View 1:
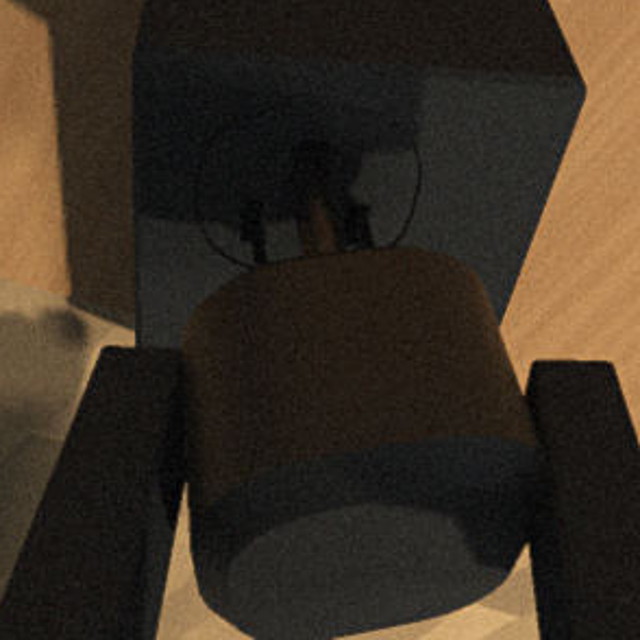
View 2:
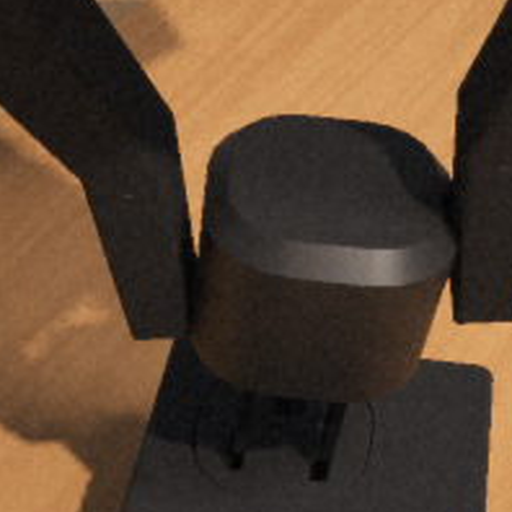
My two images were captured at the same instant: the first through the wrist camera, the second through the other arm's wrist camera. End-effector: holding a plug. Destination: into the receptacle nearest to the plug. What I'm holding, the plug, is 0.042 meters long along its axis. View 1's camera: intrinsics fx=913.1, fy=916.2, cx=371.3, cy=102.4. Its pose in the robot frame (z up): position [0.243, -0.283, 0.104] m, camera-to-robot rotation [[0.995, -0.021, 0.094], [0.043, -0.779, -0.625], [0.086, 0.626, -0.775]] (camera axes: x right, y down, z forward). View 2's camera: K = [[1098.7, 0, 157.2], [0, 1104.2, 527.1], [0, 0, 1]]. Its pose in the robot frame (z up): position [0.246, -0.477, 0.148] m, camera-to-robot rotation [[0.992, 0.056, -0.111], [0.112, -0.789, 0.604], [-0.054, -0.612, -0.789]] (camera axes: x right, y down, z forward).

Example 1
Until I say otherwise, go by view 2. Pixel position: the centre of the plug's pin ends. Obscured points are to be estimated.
x=283, y=416

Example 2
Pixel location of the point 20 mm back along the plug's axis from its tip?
x=305, y=317

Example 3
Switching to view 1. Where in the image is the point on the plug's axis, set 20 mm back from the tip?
x=336, y=352

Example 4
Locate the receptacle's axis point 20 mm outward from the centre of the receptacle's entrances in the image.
x=314, y=331

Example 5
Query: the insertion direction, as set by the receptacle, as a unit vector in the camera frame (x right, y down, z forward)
[-0.09, -0.63, 0.77]

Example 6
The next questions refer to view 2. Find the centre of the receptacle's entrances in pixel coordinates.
x=282, y=429

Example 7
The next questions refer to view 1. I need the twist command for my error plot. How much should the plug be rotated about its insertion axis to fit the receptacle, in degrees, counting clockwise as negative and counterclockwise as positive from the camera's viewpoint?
-7°

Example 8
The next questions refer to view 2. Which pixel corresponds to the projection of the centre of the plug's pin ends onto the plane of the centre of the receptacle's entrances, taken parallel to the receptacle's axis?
x=283, y=429

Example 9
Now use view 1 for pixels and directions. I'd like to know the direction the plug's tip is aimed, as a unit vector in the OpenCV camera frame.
[-0.19, -0.63, 0.75]

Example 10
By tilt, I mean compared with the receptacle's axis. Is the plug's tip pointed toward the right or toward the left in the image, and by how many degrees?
Toward the left, 6°

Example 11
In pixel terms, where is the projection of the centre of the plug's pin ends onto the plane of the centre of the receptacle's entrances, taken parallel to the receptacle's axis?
x=308, y=195

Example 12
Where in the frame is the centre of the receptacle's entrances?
x=308, y=196

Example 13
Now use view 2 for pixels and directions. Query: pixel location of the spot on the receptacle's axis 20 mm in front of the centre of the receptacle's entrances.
x=288, y=330

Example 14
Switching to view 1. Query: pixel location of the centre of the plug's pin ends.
x=309, y=211
